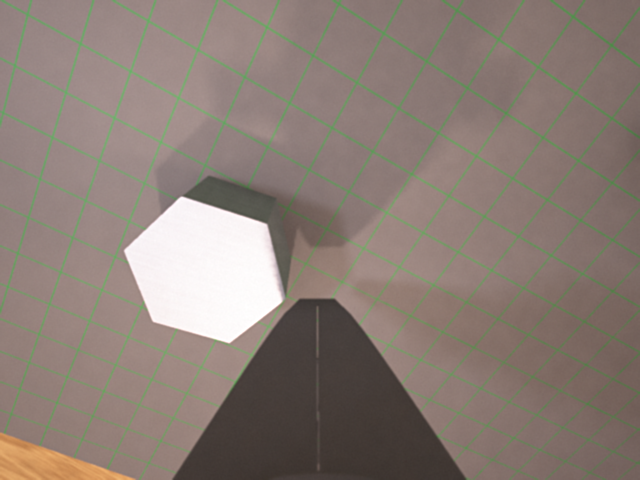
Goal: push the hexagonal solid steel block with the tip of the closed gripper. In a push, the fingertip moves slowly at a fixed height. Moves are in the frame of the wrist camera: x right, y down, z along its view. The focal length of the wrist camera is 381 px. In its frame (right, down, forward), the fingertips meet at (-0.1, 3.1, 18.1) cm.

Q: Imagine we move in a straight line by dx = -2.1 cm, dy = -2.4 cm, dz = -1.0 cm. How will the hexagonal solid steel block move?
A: It slides, and turns counterclockwise by about 25° (seen from above).

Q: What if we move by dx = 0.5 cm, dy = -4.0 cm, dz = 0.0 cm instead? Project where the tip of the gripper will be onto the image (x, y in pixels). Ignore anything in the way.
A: (327, 221)

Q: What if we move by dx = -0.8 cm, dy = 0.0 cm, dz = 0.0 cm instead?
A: (299, 303)
